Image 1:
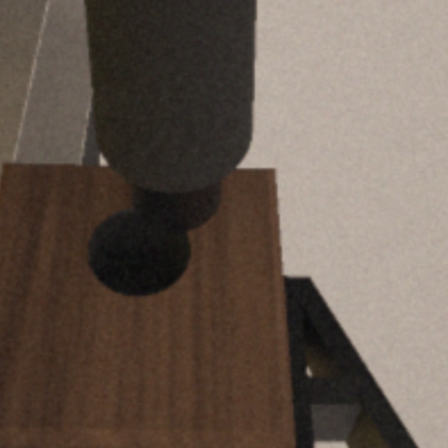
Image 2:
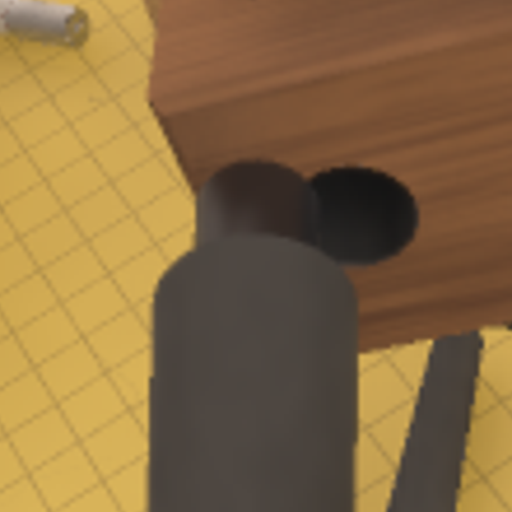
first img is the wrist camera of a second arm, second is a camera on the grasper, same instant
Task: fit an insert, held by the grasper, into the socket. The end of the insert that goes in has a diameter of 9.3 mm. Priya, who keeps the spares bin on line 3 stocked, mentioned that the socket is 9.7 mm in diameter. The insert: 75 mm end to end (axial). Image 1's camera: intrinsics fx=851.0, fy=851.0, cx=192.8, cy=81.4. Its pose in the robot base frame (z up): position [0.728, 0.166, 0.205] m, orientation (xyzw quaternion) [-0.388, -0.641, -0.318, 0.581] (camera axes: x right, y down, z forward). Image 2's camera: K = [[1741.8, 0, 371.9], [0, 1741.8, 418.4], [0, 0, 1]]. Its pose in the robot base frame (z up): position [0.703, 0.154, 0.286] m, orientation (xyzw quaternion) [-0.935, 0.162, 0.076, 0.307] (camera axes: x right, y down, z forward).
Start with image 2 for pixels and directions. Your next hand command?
Shift the insert 7.2 mm right and 1.1 mm to the far side. Then push it straight in.
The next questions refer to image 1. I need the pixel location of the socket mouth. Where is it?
[139, 250]
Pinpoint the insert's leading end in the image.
[176, 195]
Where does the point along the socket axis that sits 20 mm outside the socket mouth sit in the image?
[133, 116]
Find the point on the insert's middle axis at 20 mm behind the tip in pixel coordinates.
[172, 64]
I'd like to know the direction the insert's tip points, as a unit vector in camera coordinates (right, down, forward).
[0.00, 0.66, 0.75]
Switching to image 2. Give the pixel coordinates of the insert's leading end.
[257, 205]
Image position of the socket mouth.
[352, 218]
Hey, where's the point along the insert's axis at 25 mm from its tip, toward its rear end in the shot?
[252, 455]
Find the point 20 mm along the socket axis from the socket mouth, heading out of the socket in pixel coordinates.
[349, 409]
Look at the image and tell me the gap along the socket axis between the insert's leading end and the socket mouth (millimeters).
0.3 mm
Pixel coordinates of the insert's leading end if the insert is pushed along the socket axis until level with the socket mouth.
[258, 202]
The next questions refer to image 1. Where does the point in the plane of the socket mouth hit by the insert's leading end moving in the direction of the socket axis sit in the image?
[176, 197]
